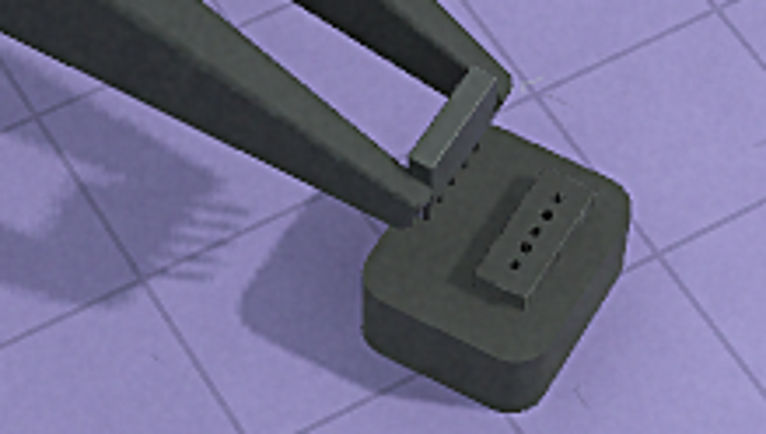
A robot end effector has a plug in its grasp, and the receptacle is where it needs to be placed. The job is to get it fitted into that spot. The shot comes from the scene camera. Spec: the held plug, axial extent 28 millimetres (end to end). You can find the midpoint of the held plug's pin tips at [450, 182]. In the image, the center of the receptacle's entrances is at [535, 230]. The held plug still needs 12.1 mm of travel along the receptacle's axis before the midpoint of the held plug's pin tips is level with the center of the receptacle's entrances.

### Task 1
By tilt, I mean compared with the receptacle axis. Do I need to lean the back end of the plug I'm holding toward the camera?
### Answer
No.
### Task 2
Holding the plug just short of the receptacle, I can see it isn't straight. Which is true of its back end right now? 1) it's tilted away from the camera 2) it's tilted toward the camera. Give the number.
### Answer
2
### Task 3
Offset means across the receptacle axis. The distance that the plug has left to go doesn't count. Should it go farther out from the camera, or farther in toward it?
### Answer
Farther in toward the camera, 2 mm.
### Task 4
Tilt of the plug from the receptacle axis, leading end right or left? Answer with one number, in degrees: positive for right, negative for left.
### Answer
1.0
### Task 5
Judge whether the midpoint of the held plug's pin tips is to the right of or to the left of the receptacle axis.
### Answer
left
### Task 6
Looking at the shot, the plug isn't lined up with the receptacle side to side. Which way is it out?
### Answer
Left
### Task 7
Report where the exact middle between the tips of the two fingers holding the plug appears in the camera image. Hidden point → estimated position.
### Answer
[462, 156]
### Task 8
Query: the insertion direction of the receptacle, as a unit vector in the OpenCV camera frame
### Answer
[-0.05, 0.57, 0.82]
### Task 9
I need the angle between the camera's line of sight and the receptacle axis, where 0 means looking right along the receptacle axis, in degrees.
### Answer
34.4 degrees
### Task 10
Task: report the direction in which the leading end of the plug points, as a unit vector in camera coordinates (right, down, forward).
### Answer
[-0.03, 0.48, 0.88]
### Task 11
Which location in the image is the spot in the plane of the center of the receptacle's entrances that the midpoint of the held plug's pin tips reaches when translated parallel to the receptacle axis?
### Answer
[448, 213]
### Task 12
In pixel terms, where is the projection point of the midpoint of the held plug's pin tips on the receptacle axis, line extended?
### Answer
[539, 199]
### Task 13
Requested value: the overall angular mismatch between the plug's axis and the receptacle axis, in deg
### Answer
6.0 degrees
